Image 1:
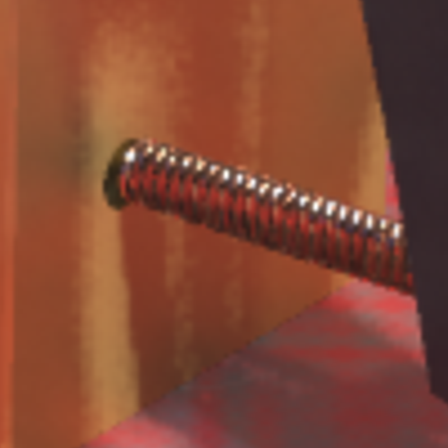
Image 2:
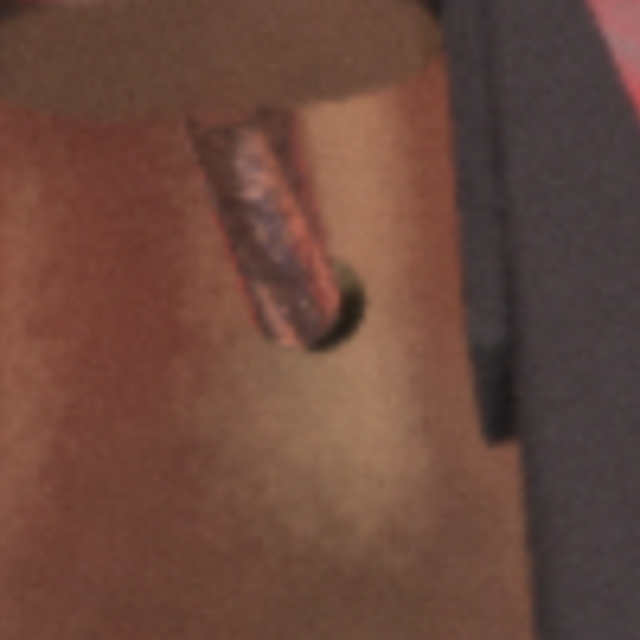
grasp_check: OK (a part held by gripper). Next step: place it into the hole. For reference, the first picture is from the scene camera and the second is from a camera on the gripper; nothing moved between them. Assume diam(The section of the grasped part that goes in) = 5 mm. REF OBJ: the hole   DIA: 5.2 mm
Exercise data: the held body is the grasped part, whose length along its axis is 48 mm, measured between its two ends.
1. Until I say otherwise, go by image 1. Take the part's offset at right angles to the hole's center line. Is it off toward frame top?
Yes

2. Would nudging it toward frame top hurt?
Yes

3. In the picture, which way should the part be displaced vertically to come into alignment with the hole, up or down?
Down

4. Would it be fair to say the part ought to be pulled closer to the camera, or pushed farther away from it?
pulled

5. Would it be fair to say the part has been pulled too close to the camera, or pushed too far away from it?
pushed

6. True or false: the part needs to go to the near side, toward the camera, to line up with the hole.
True
